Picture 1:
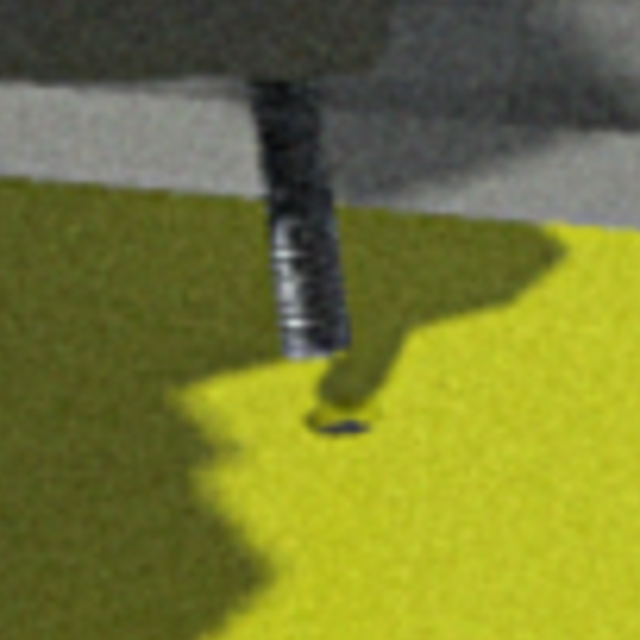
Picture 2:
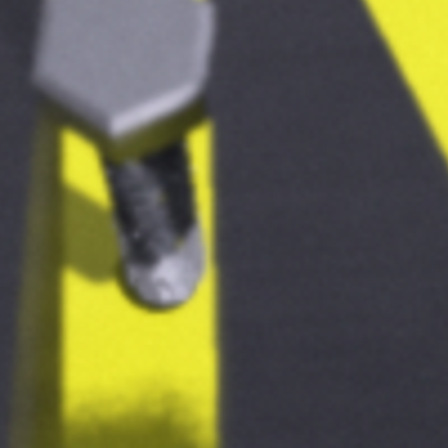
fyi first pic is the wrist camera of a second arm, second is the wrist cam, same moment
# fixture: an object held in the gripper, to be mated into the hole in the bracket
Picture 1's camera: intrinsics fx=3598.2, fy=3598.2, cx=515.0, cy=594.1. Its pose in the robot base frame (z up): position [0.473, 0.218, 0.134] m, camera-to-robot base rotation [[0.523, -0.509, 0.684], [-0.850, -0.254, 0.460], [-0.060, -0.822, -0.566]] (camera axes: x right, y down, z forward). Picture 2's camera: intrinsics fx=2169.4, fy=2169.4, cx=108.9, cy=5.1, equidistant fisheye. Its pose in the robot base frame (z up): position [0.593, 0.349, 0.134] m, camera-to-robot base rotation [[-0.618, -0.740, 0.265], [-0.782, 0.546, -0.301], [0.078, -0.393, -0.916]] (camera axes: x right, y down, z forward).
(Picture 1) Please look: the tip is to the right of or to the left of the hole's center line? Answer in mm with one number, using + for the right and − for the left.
-1.0

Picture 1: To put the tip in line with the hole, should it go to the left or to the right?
right

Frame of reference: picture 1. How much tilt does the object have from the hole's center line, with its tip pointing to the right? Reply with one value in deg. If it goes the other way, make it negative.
1

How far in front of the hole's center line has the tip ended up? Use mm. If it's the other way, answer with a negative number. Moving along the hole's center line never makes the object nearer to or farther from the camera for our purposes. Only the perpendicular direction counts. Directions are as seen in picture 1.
0.2

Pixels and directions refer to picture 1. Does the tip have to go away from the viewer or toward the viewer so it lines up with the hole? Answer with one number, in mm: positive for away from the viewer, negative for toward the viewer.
0.2

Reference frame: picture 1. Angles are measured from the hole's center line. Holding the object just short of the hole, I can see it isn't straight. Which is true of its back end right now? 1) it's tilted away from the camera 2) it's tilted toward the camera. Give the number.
1
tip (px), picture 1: (317, 349)
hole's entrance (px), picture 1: (342, 416)
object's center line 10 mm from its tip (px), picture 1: (295, 177)
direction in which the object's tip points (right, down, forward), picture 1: [0.10, 0.90, 0.43]
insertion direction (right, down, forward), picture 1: [0.06, 0.82, 0.57]
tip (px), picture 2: (166, 266)
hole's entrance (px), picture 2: (157, 272)
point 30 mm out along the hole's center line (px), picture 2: (235, 50)
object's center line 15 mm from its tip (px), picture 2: (145, 159)
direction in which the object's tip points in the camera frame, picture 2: [0.08, 0.41, 0.91]
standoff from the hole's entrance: 4.6 mm
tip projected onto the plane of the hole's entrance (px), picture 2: (157, 291)
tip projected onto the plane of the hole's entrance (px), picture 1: (325, 420)
